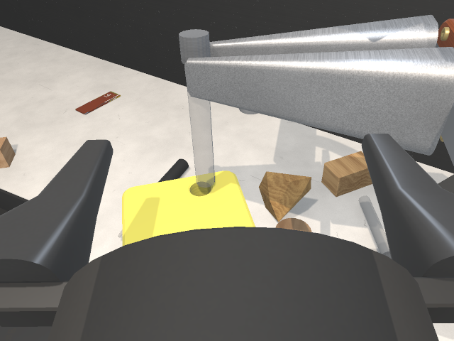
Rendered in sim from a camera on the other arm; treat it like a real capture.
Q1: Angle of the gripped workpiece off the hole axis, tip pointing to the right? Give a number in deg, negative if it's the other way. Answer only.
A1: -1
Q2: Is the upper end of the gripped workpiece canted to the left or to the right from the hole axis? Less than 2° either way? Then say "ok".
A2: ok
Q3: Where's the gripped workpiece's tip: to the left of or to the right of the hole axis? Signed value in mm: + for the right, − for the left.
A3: 3.0
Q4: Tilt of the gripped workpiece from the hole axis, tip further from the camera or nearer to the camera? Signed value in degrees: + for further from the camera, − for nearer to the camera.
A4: -4
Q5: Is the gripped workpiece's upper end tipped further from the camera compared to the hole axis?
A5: Yes
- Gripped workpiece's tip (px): [205, 182]
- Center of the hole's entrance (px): [200, 187]
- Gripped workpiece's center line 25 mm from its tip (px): [202, 140]
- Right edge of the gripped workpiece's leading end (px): [214, 181]
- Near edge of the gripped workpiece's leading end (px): [206, 187]
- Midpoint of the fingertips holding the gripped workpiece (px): [192, 69]
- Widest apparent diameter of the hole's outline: 22 px
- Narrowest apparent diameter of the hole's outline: 15 px
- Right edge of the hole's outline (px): [211, 186]
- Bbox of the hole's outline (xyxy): [189, 180, 211, 195]
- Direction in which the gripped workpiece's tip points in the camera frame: [0.03, 0.81, 0.58]
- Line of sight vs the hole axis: 48°
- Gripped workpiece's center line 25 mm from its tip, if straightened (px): [201, 142]
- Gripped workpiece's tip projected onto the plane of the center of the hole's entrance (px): [206, 188]
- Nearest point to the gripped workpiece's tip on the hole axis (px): [199, 181]
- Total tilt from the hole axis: 4°
